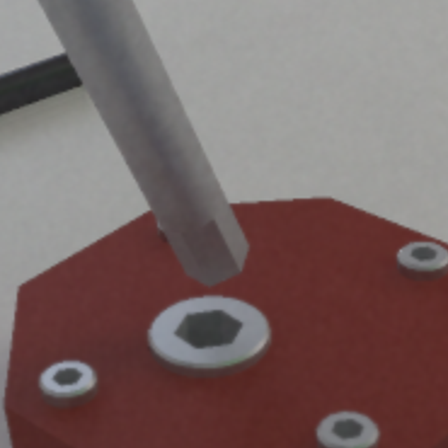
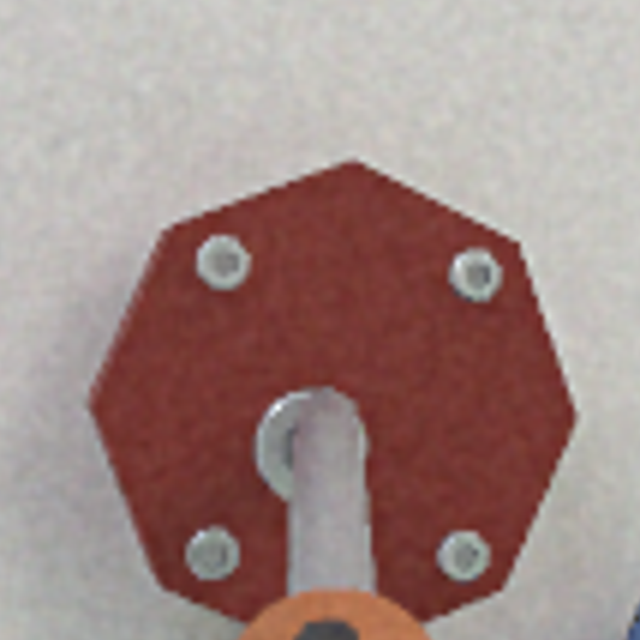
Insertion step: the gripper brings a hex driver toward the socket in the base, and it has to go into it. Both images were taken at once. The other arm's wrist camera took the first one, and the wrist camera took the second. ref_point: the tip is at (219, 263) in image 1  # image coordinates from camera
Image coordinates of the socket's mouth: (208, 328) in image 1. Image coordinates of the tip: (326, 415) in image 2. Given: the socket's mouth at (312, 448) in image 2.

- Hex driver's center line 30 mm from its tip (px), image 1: (121, 70)
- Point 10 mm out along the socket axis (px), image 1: (204, 258)
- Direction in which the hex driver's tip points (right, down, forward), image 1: [0.33, 0.54, 0.77]
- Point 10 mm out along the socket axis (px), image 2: (330, 454)
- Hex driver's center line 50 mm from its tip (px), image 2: (332, 610)
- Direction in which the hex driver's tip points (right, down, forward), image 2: [0.02, -0.37, 0.93]
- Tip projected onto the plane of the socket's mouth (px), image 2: (314, 413)
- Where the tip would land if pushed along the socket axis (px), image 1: (221, 308)
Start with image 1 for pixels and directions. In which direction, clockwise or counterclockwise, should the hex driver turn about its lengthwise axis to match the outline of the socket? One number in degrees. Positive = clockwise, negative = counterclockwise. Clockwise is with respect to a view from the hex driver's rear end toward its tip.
2
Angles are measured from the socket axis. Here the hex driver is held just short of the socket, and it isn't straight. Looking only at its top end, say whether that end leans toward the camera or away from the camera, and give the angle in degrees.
Toward the camera, 13°
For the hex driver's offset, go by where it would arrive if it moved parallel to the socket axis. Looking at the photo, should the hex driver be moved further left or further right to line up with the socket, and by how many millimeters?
Further left, 1.7 mm
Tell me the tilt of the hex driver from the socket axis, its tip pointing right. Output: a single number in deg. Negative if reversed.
17
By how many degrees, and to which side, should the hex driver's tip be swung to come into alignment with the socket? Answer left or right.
17 degrees, left
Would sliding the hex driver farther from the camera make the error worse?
Yes
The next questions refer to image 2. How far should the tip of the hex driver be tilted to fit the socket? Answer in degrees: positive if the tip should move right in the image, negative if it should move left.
-12°
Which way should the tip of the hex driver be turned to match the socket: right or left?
Left
